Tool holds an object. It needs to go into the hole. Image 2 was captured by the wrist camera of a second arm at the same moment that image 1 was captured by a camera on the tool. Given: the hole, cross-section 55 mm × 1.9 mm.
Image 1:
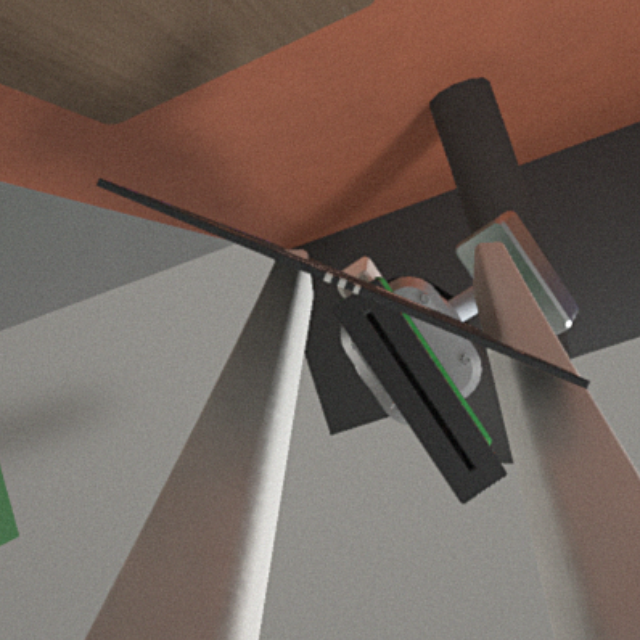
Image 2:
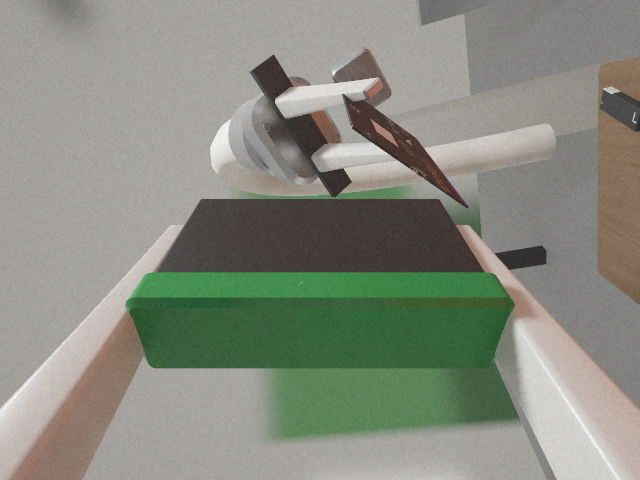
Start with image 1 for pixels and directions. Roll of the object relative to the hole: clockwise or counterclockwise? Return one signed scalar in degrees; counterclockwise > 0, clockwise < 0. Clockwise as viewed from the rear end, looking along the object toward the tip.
34

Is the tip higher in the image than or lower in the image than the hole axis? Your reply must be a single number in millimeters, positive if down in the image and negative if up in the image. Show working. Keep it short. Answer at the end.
Tip at (370, 285), hole at (419, 391)
Gap along the axis ≈ 27.5 mm
Pushed straight in, it lands at (373, 285)
Its miss has a component of 105.4 px up in the image
Scale that way ≈ 3.41 px/mm
Offset = 105.4 / 3.41 = 30.9 mm
Answer: -30.9

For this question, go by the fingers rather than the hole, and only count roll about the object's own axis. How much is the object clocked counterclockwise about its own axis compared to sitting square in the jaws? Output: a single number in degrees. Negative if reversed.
-25

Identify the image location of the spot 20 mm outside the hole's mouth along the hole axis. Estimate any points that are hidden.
(423, 404)

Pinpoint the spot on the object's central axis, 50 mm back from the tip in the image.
(360, 284)

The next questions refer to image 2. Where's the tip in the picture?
(413, 170)

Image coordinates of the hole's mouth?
(319, 223)

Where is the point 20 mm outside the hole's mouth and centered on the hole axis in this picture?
(319, 194)

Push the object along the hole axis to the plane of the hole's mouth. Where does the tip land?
(434, 205)

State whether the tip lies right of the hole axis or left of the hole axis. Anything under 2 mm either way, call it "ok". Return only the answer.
Right

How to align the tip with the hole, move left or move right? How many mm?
Left, 33.3 mm
